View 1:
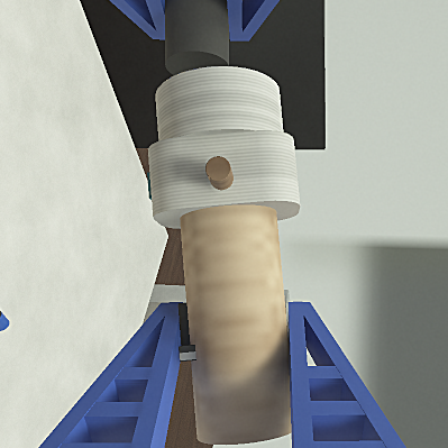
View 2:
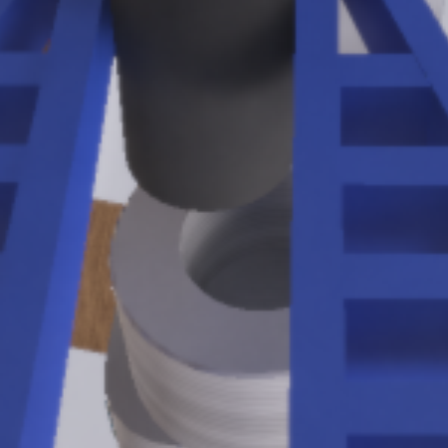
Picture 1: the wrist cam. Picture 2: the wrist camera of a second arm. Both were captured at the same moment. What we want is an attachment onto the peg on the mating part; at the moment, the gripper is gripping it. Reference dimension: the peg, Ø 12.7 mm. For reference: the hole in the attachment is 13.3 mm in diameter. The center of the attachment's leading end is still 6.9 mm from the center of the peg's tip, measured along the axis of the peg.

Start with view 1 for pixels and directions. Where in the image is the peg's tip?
[197, 67]
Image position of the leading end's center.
[218, 95]
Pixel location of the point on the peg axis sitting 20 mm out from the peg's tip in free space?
[198, 164]
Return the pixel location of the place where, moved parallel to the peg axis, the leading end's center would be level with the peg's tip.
[217, 61]
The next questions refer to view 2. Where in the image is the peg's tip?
[211, 144]
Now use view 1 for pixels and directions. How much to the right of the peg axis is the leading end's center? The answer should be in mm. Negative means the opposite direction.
4
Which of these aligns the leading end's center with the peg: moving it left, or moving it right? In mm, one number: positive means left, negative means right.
4
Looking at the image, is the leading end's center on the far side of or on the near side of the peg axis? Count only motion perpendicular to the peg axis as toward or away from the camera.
near side
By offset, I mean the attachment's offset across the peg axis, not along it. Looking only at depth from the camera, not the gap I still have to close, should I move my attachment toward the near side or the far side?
Toward the far side.
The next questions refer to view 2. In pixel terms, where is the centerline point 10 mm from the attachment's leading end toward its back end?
[278, 319]
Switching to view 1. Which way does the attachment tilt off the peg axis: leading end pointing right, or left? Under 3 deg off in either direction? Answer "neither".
left
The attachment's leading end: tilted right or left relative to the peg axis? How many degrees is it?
left, 4 deg
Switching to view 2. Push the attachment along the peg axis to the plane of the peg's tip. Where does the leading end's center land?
[267, 171]
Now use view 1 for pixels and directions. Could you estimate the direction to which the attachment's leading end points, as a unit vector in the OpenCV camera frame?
[-0.09, -0.99, 0.08]
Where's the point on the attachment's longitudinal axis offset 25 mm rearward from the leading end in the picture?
[229, 221]
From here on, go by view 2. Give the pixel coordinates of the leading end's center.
[268, 235]
